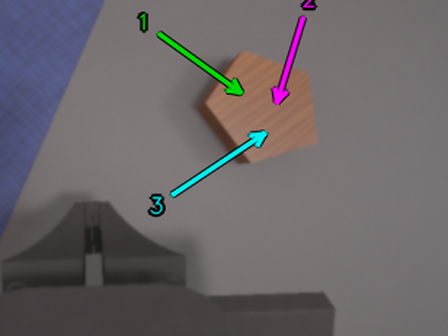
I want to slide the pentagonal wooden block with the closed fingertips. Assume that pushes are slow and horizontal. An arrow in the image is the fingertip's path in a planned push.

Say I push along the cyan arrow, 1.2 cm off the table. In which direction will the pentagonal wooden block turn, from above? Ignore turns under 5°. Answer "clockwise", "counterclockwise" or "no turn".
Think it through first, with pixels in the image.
The push goes from [173, 194] to [264, 133].
In the image, it goes mostly right.
The center of mass is at [257, 108]. Projected to the push's height, it's at [261, 106].
The push's line passes below the center of mass.
Pushing right, below the center of mass, turns it counterclockwise.
Answer: counterclockwise
